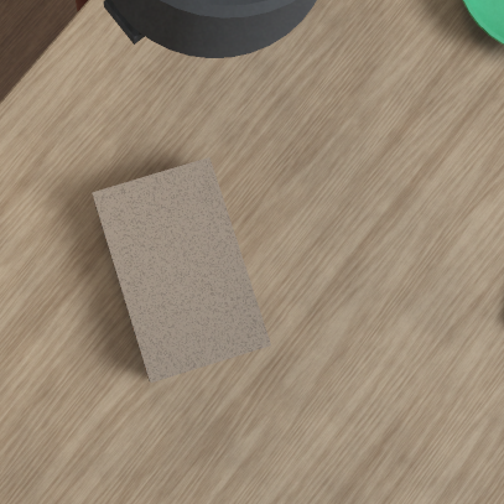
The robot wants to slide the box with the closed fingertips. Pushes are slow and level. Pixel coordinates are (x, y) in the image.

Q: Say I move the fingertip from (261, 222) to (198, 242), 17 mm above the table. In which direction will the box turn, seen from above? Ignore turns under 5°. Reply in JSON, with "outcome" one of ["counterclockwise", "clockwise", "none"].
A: {"outcome": "counterclockwise"}
